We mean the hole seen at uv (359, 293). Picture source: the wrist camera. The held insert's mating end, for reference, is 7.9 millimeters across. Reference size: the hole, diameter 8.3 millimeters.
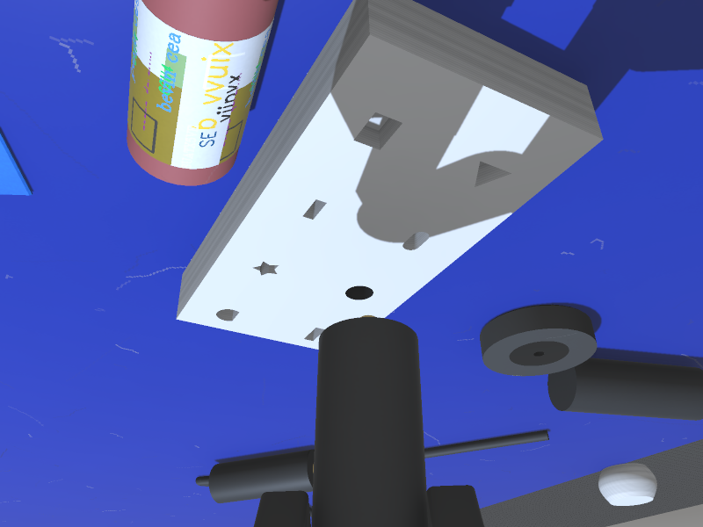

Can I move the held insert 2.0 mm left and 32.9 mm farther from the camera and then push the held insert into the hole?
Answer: Not yet. Swing the held insert's tail end 2° farther from the camera, pivoting on its tip. Then make that move, and push it straight in.
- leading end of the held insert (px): [368, 319]
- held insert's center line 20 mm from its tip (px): [368, 401]
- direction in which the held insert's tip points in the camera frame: [0.01, -0.82, 0.57]
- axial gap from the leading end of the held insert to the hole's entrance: 26.4 mm
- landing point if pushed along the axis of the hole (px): [364, 227]
